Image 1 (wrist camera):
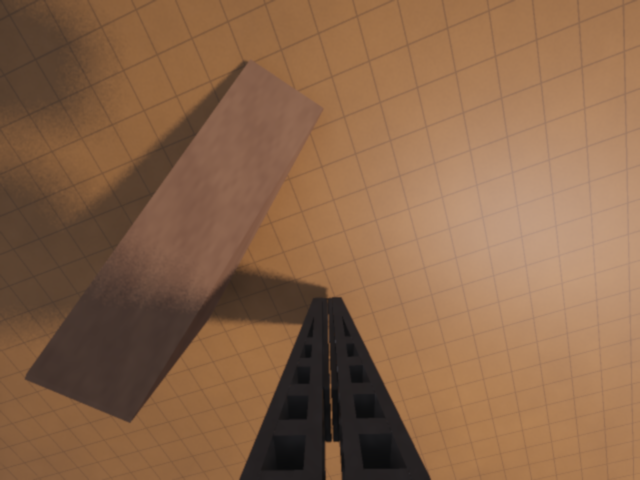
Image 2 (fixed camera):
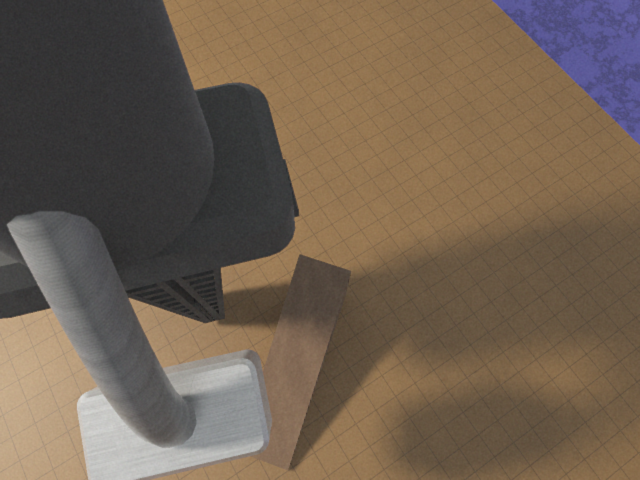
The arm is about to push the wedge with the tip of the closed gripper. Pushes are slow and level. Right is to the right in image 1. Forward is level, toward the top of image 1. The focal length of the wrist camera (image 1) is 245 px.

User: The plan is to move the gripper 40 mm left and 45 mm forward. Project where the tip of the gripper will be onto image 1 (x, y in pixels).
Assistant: [214, 201]

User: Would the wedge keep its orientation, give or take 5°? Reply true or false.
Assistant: false
